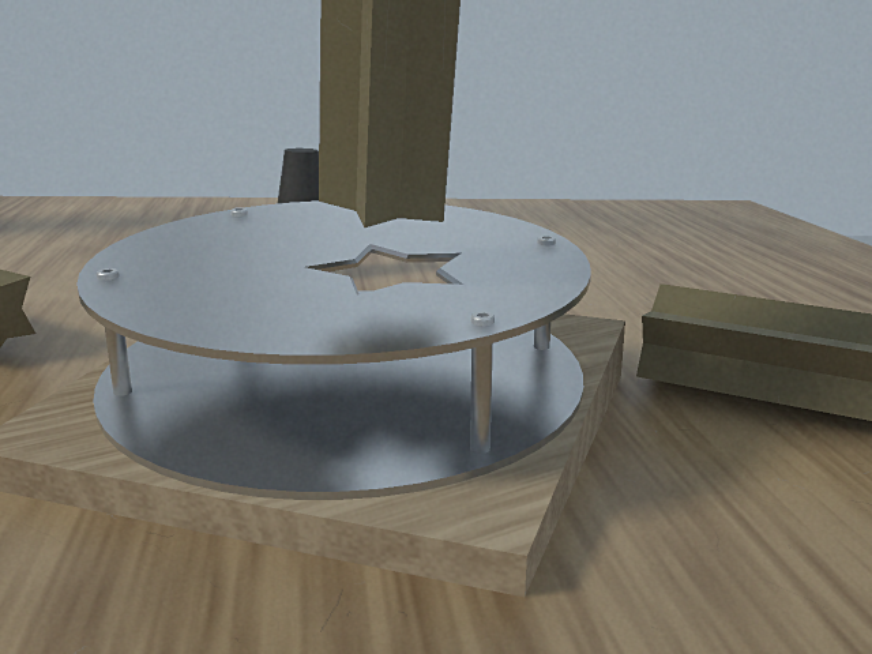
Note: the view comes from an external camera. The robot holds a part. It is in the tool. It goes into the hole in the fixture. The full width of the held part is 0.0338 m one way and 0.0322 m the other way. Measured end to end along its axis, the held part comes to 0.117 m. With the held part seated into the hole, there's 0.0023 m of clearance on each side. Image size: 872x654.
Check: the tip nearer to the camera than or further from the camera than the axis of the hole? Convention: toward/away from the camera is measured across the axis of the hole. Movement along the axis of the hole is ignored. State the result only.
Nearer
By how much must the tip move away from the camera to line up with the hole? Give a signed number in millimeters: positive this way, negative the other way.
+5
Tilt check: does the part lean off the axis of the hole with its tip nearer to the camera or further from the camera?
Further
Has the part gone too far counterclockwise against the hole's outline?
Yes
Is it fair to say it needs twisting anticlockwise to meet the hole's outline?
No
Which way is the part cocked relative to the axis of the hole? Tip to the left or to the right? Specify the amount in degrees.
3 degrees left
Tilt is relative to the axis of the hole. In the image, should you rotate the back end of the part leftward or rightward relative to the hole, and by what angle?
Leftward, 3°
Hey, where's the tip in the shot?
x=386, y=204
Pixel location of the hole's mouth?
x=391, y=267
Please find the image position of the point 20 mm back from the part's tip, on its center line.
x=390, y=130
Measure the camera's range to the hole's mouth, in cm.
26.3 cm
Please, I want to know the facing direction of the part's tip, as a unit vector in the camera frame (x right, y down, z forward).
[-0.07, 0.88, 0.47]
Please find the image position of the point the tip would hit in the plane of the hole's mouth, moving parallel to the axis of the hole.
x=388, y=273
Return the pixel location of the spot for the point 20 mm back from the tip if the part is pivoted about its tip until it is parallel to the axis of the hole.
x=385, y=127
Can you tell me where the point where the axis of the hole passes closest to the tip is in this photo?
x=390, y=200
